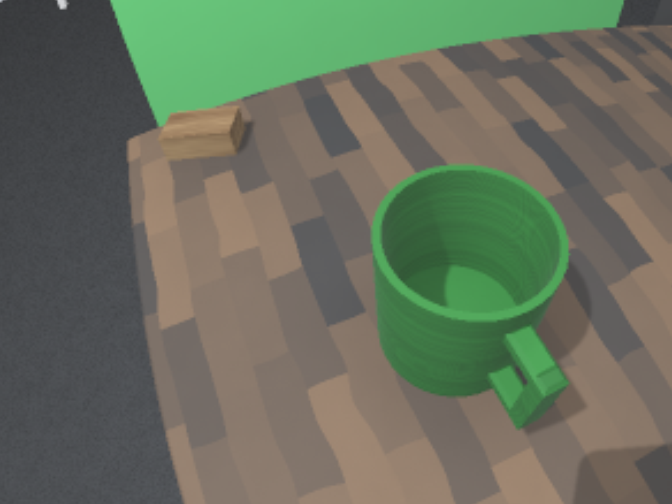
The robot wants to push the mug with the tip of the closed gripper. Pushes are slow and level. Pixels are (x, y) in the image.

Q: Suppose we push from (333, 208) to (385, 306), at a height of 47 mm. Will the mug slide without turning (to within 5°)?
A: No

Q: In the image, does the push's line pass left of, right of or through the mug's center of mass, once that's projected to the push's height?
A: Left of it

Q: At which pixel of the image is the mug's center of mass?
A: (466, 303)

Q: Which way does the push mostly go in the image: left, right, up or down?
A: down
